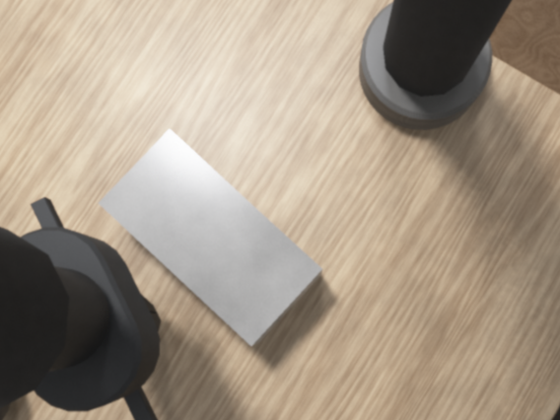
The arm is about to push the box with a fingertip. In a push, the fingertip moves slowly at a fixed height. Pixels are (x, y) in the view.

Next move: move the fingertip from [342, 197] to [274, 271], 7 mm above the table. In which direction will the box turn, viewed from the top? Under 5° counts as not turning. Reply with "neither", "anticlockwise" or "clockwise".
clockwise
